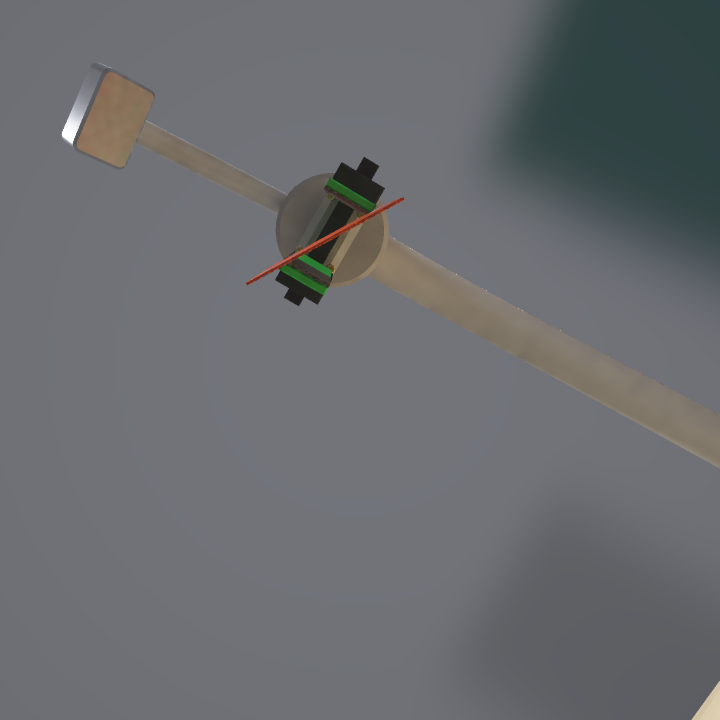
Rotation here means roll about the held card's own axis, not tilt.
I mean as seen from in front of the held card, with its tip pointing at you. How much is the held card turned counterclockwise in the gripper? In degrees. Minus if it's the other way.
-31
